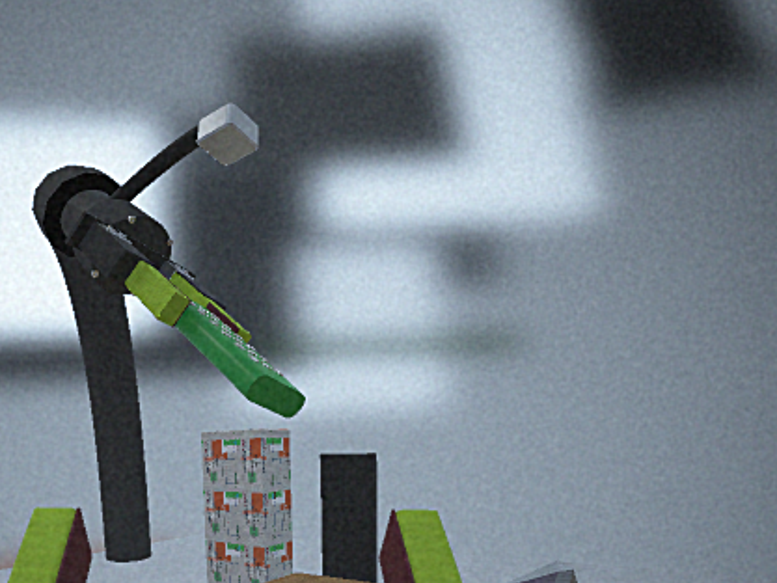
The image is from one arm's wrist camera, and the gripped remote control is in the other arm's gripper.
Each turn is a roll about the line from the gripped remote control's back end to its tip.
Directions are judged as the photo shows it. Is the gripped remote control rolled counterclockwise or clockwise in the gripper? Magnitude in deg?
0.0°
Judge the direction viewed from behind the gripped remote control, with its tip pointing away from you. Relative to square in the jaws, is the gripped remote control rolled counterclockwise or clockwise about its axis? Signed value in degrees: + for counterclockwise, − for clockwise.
0.0
